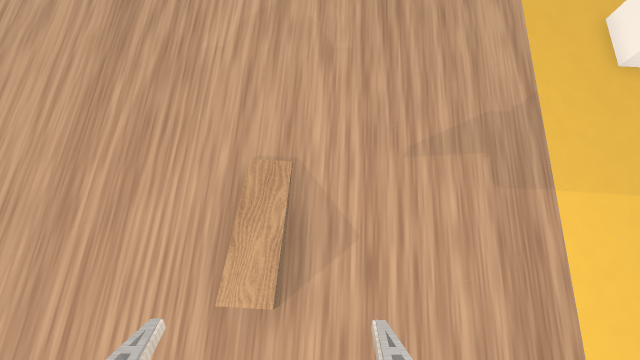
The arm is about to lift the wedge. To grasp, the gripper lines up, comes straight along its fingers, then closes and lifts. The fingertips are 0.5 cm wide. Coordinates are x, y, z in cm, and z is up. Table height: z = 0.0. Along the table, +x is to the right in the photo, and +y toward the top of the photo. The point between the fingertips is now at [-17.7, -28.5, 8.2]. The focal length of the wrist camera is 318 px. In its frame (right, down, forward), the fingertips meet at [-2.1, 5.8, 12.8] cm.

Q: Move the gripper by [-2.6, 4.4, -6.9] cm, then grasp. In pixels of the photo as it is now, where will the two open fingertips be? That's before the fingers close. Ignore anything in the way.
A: [182, 236] and [310, 237]

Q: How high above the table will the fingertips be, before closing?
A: 1.3 cm

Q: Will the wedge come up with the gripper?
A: Yes

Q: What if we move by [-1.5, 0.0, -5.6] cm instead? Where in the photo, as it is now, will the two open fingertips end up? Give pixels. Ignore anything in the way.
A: [183, 311] and [329, 312]

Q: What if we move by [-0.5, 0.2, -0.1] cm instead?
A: [154, 318] and [359, 319]

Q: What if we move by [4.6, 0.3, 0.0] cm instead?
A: [279, 313] and [483, 314]

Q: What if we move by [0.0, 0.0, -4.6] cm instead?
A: [203, 313] and [357, 313]

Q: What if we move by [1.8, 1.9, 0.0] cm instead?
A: [215, 273] and [412, 274]

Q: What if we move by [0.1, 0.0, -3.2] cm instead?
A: [196, 314] and [363, 315]
